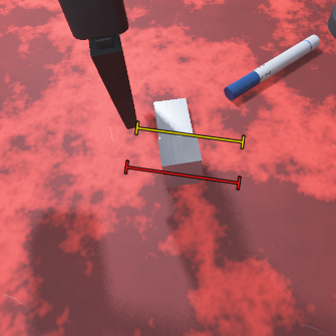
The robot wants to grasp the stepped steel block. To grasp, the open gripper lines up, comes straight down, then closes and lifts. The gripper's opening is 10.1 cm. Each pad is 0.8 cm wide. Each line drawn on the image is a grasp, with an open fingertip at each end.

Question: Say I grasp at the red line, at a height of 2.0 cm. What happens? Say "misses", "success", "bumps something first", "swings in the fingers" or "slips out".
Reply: slips out
